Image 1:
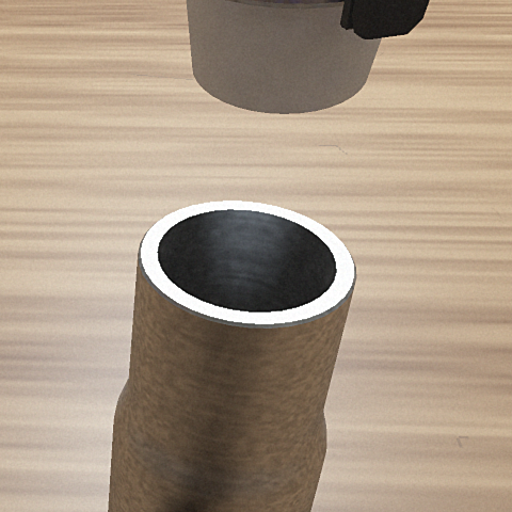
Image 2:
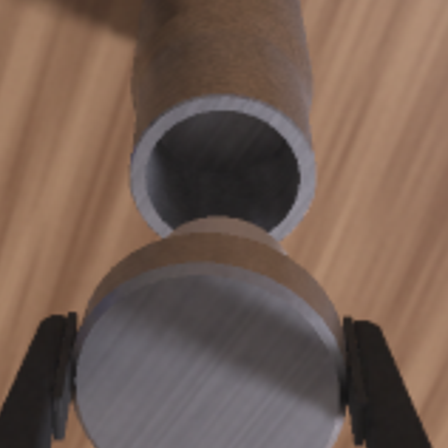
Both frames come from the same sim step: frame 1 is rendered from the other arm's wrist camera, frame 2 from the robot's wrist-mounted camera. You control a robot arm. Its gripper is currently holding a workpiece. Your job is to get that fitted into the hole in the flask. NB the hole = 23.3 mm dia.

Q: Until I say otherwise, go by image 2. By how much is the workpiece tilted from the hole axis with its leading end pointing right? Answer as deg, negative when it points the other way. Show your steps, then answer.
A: Leading end at (221,285)
20 mm back along its center line: (208,373)
If it were straight, that would be at (221,385)
The difference has a component of 12.7 px left
At about 8.77 px/mm, that's 12.7 / 8.77 = 1.4 mm
Its rear end leans asin(1.4 / 20) = 4° that way, so its leading end points right
Answer: 4
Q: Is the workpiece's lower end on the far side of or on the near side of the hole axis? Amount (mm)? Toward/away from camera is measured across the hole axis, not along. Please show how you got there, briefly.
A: Image 2: leading end at (221,285), hole at (222,179)
Image 1: leading end at (278,66), hole at (245,257)
Let g be the gap along the axis, d the offset away from image 2's camera, and s the offset to the right in image 2
s ≈ -0.3 mm
In image 2 it looks 13.5 mm out along the axis: 0.49 g + 0.87 d = 13.5
In image 1 it looks 22.1 mm out along the axis: 0.82 g + 0.29 d + 0.5 s = 22.1
Solving: g = 27.0 mm, d = 0.3 mm
Answer: Far side, 0.3 mm
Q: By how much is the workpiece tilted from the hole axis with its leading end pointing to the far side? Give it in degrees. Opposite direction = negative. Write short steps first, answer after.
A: If it were straight, the workpiece would be seen about 34° from end-on
It's seen about 30° from end-on
Its rear end leans 34 - 30 = 4° to the near side, so its leading end points to the far side
Answer: 4
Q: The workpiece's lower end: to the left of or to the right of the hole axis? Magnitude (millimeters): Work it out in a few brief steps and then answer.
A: Leading end at (221,285), hole at (222,179)
Gap along the axis ≈ 27.2 mm
Pushed straight in, it lands at (220,180)
Its miss has a component of 2.0 px left
Scale that way ≈ 6.66 px/mm
Offset = 2.0 / 6.66 = 0.3 mm
Answer: Left, 0.3 mm
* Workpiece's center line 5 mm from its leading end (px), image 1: (283,26)
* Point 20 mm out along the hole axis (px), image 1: (267,122)
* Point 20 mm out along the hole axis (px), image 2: (223,253)
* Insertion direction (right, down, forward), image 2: [0.03, -0.37, 0.93]
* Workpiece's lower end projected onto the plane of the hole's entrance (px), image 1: (247,258)
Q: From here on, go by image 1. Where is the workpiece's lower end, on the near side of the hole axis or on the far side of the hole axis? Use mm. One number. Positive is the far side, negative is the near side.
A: -0.2
